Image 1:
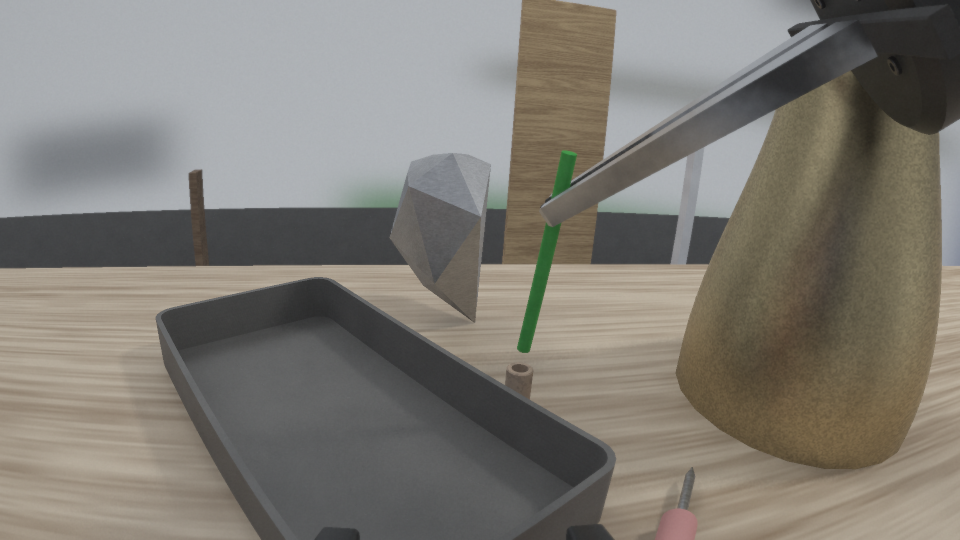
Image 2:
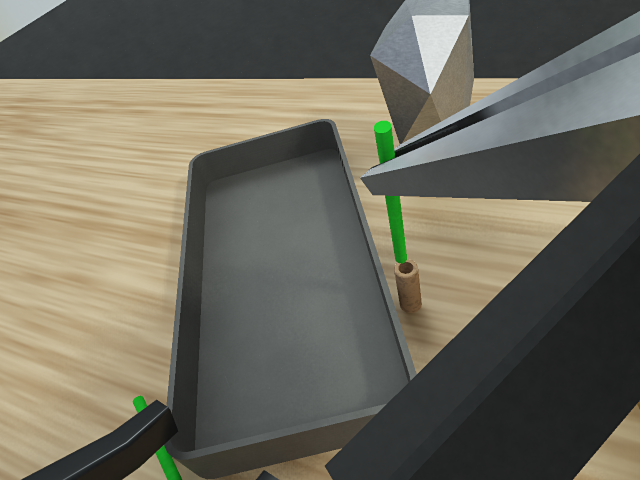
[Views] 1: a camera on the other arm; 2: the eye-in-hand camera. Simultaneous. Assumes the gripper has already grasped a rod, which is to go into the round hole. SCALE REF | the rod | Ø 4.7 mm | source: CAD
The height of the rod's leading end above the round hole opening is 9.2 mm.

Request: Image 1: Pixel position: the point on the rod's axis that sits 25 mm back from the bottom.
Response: (538, 286)
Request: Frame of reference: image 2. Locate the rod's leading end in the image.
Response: (401, 258)
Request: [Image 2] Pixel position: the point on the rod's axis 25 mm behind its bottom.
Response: (396, 222)
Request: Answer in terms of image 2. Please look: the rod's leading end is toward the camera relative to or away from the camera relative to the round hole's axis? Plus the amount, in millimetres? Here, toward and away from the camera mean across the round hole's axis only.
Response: 2 mm toward
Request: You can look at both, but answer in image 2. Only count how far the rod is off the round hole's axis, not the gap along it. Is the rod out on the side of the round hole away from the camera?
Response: No
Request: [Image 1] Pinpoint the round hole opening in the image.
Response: (520, 368)
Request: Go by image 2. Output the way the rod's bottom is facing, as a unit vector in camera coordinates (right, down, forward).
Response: [0.22, 0.53, 0.82]
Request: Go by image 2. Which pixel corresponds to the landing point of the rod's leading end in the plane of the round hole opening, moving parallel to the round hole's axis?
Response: (403, 272)
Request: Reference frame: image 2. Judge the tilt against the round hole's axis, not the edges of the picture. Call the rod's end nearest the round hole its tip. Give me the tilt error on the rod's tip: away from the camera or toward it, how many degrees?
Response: Away from the camera, 10°
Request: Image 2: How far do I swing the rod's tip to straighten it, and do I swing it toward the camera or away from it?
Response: 10°, toward the camera
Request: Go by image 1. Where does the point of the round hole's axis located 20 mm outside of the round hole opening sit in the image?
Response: (525, 317)
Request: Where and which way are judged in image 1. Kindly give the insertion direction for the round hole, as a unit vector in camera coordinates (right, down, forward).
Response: [-0.06, 0.94, 0.34]
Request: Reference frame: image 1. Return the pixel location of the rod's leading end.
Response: (523, 349)
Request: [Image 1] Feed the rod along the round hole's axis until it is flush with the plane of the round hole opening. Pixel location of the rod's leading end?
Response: (520, 371)
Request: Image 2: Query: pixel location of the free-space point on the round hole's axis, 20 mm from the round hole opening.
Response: (401, 235)
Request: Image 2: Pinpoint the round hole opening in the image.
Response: (405, 267)
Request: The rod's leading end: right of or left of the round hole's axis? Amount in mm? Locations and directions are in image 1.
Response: 0 mm
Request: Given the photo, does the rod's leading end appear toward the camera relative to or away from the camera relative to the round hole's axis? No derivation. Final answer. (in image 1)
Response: Toward
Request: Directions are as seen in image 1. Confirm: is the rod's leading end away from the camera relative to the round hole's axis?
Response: No
